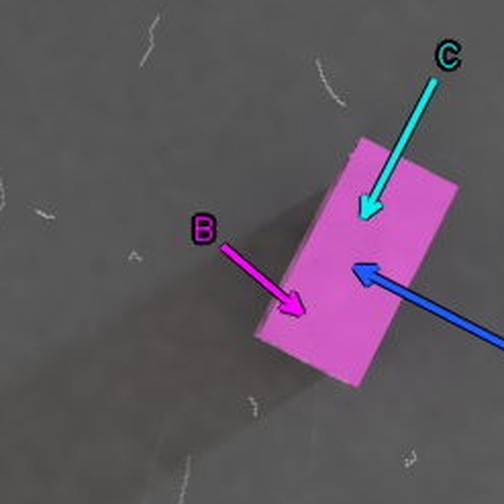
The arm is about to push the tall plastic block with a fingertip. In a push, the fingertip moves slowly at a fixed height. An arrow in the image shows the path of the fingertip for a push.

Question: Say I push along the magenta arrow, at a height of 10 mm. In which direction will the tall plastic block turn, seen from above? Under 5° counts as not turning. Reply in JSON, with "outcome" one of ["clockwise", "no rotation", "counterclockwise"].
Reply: {"outcome": "counterclockwise"}
